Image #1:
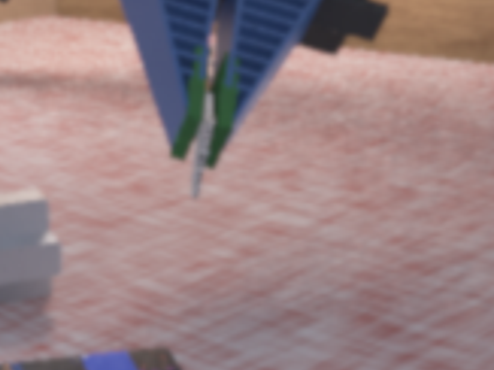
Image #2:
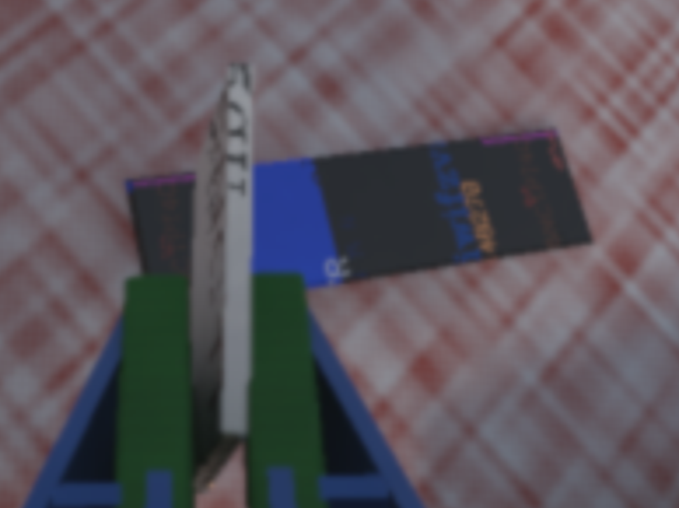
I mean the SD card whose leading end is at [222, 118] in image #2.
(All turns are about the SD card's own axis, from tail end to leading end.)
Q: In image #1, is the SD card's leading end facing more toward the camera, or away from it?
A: Toward
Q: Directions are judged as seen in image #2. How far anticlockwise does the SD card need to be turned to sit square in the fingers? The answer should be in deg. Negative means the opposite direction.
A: 8.6
